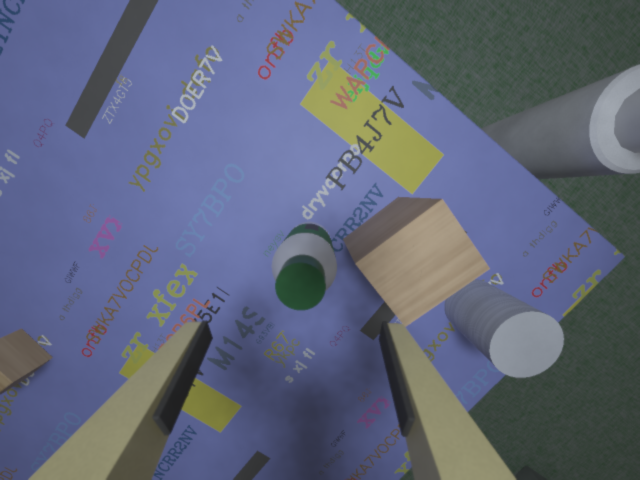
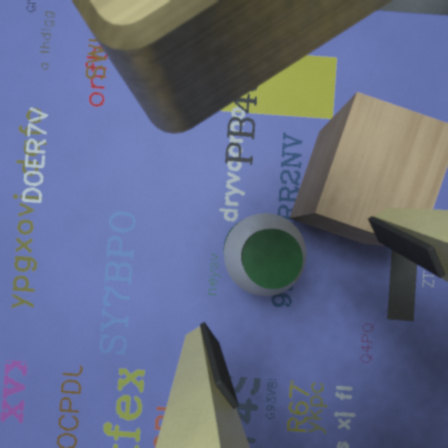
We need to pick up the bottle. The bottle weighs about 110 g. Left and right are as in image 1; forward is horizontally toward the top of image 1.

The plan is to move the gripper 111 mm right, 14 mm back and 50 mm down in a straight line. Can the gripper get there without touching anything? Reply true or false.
true
